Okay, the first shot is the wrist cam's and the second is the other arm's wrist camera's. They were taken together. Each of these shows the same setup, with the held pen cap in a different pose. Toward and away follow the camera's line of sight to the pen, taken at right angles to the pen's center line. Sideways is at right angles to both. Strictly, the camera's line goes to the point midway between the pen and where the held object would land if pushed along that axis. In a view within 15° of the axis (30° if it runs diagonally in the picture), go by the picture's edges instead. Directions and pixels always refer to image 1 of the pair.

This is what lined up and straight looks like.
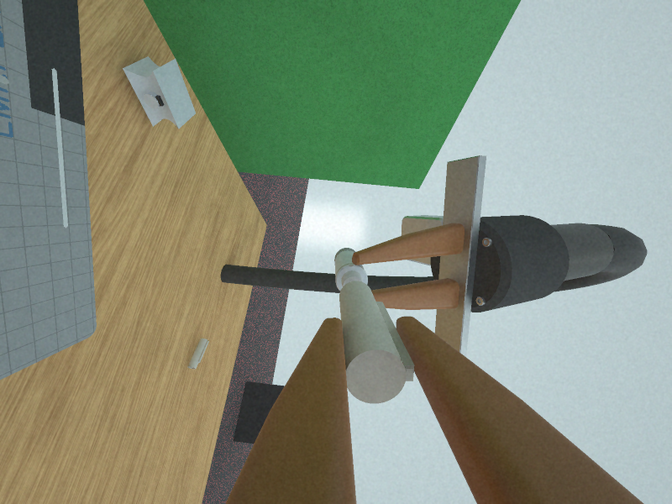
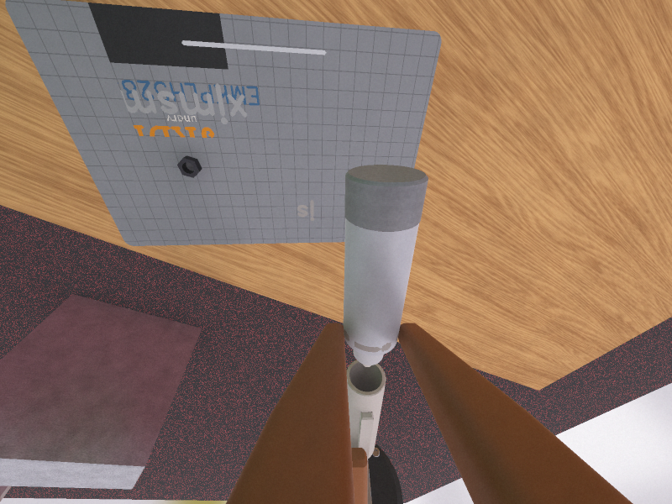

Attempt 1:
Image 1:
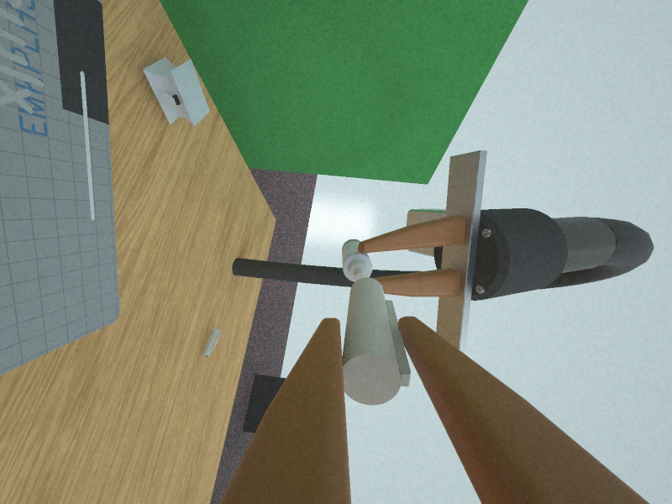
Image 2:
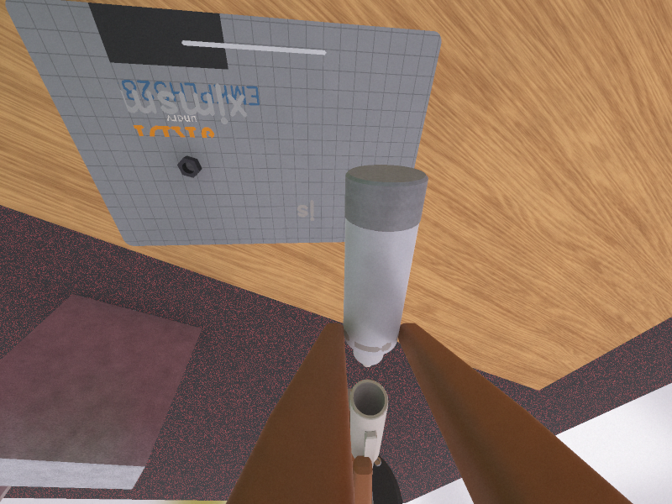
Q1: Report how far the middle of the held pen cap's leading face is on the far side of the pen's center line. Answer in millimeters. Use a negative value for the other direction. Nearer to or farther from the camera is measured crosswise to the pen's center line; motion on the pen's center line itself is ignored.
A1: 2
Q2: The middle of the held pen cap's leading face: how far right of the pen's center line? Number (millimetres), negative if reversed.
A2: 1
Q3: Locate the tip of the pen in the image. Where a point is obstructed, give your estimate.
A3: (359, 275)
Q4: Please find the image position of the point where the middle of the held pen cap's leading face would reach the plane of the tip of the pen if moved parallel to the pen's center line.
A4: (363, 279)

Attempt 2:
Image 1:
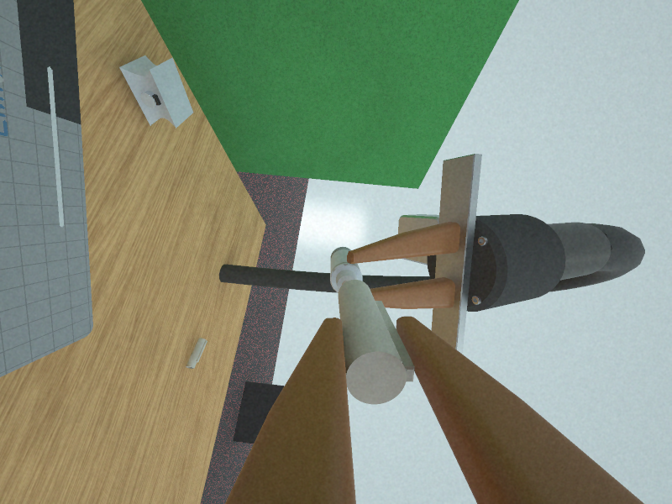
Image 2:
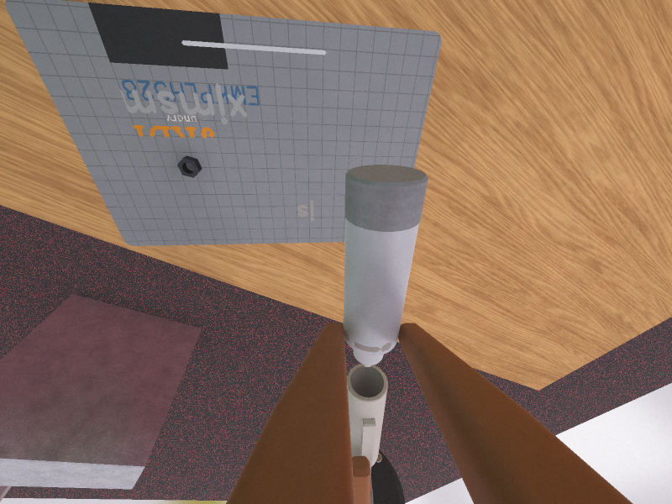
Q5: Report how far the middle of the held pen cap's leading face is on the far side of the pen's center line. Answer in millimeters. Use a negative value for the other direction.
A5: 1
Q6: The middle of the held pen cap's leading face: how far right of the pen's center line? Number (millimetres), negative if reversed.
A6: 2
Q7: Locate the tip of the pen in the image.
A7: (348, 289)
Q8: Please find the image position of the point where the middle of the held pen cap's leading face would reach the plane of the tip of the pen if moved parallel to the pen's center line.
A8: (353, 289)

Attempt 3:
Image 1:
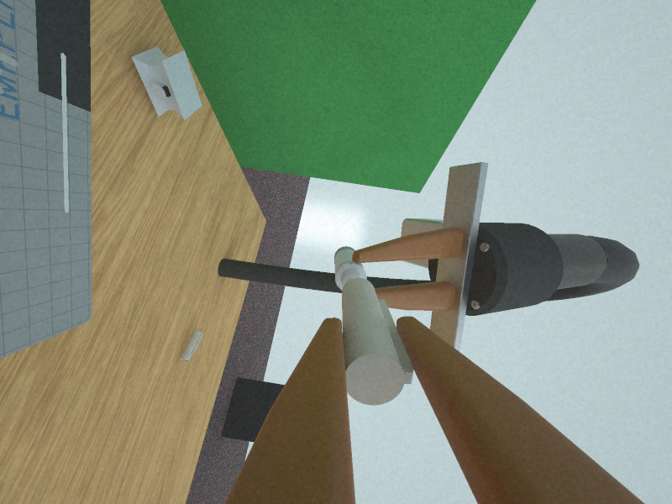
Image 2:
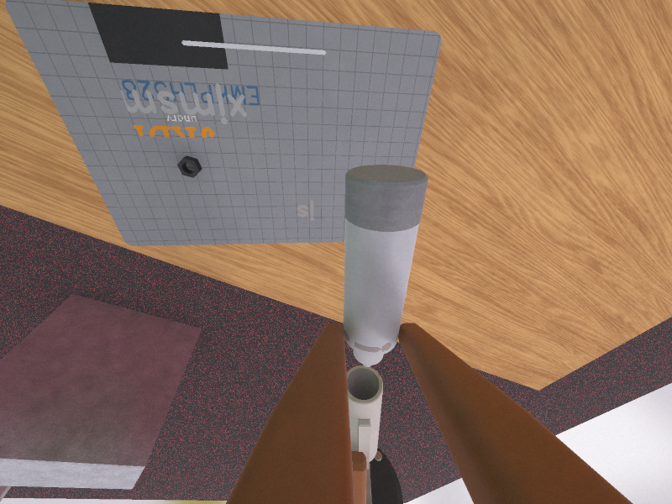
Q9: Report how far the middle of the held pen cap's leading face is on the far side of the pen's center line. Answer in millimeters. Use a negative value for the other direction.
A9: -1
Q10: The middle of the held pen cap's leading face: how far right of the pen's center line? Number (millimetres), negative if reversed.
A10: 1
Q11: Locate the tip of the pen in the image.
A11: (353, 287)
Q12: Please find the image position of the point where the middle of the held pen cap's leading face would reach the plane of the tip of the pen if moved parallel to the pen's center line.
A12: (356, 285)

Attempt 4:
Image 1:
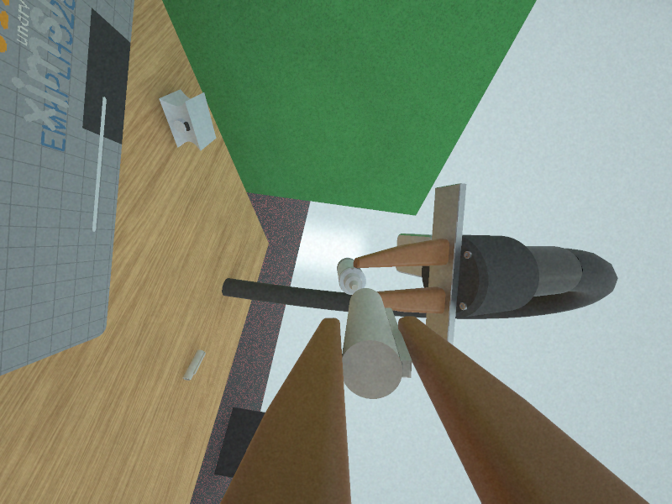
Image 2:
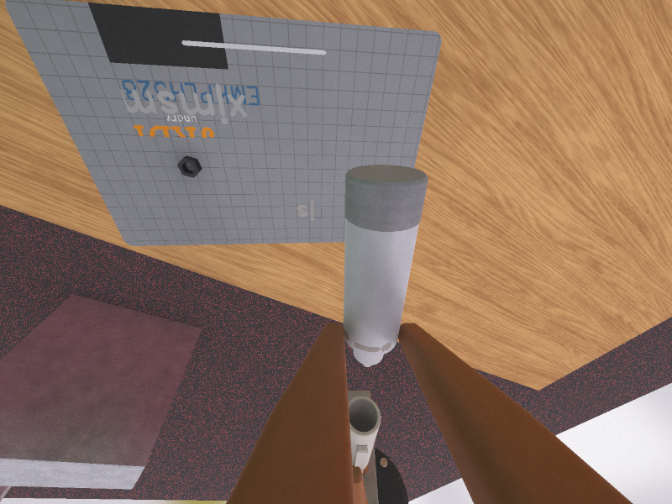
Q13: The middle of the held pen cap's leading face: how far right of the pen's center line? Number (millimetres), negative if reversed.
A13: 2
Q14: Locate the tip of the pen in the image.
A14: (354, 287)
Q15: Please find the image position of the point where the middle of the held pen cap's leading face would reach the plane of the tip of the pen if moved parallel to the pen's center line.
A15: (358, 287)
